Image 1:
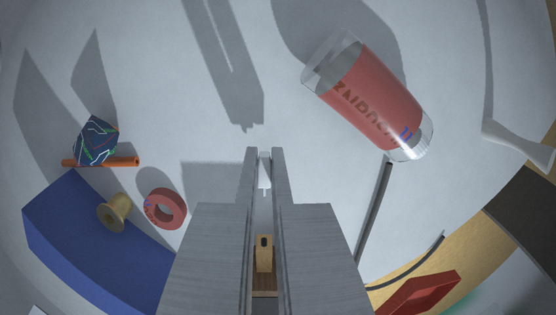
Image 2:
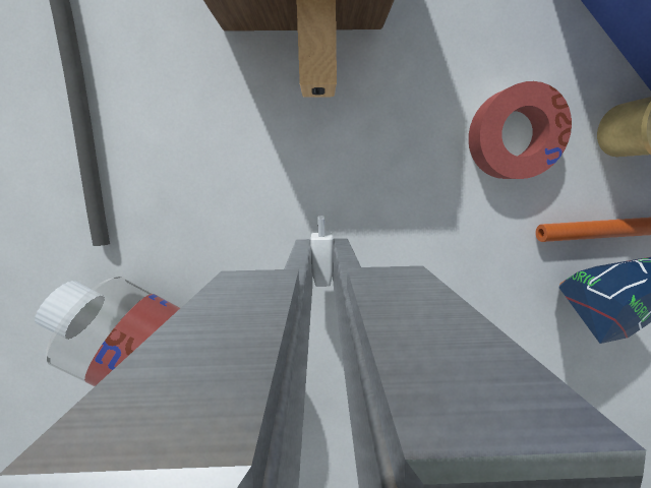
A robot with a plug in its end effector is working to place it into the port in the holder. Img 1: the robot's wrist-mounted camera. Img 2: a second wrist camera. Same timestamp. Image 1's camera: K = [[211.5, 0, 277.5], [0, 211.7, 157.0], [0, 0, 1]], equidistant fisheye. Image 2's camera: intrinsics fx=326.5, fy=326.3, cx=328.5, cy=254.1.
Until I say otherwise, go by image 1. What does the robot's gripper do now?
It's lined up and straight, so slide it straight in.
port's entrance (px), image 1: [264, 242]
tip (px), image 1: [264, 193]
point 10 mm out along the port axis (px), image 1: [263, 232]
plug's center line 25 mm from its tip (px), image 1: [264, 156]
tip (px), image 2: [321, 217]
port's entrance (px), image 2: [318, 91]
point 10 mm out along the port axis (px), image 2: [319, 121]
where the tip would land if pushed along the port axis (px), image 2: [318, 91]
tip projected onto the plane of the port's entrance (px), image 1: [264, 242]
